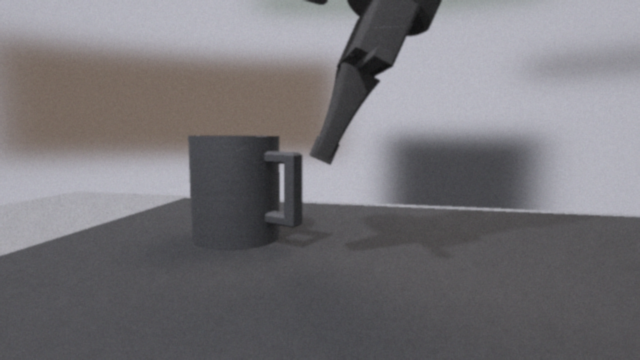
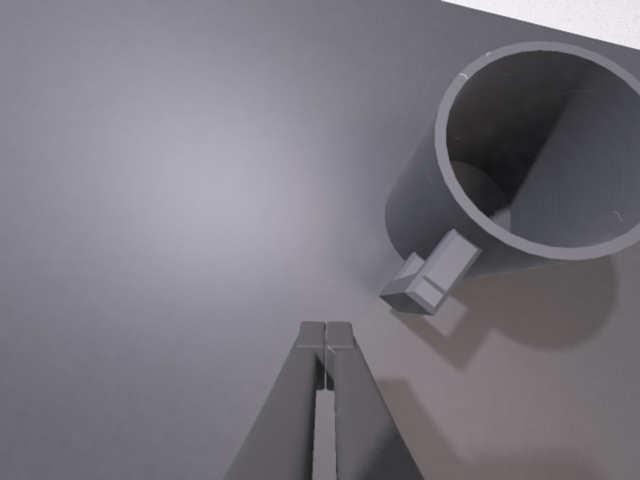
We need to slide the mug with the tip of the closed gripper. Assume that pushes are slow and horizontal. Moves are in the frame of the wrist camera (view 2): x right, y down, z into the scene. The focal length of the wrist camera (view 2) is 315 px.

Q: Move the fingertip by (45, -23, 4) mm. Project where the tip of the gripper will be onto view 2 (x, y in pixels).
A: (456, 269)

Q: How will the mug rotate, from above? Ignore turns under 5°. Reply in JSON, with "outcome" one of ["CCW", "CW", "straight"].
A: {"outcome": "CCW"}
